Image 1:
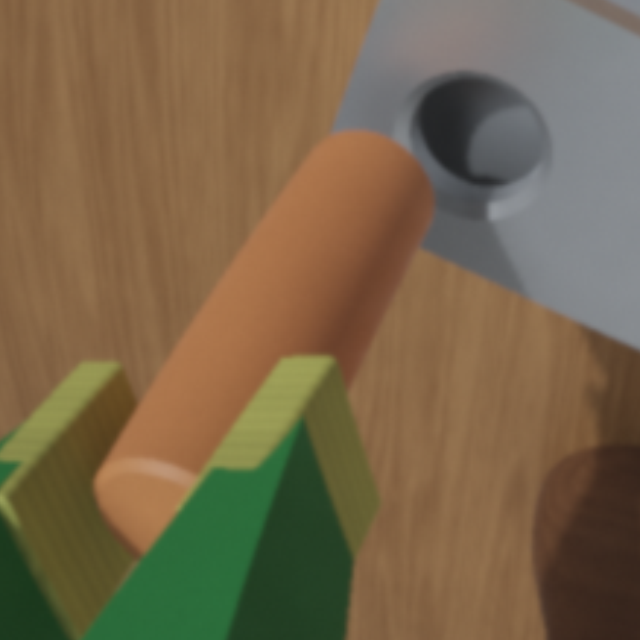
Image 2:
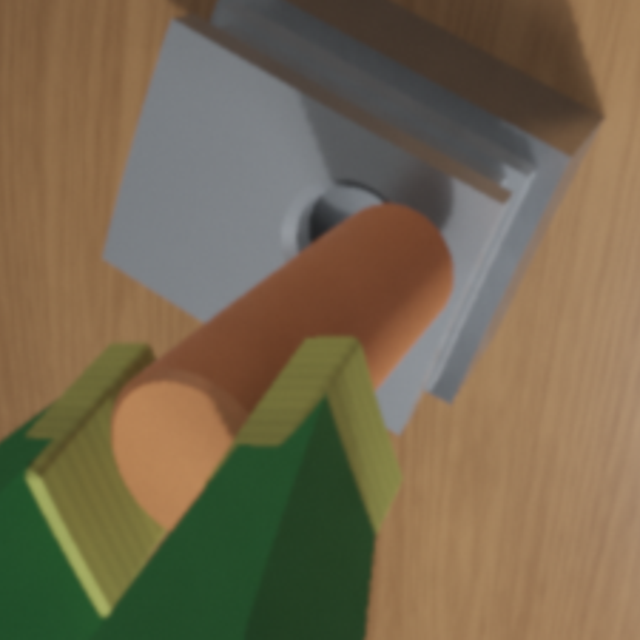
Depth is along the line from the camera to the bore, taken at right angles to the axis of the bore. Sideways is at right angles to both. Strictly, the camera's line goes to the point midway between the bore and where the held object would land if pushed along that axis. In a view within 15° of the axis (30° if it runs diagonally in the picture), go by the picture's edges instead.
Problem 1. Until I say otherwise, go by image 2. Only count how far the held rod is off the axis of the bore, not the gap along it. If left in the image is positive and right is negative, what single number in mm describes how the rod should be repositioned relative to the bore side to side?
+13 mm

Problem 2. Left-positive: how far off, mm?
-13 mm

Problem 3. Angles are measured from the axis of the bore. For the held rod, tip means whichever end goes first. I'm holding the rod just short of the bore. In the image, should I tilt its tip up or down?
Up

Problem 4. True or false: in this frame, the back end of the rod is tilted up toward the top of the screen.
True

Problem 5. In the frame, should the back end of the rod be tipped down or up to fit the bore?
down

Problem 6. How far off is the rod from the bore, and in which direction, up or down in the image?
1 mm up
